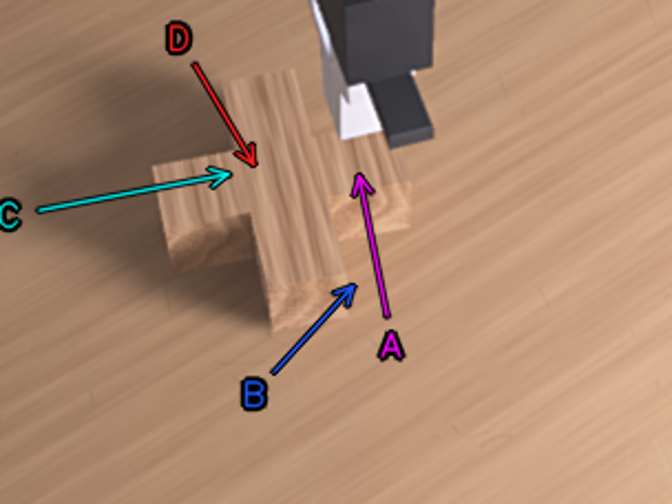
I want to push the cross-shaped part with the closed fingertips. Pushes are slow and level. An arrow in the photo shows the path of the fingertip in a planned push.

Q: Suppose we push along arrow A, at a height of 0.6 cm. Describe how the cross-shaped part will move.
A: It slides, and turns counterclockwise by about 30° (seen from above).
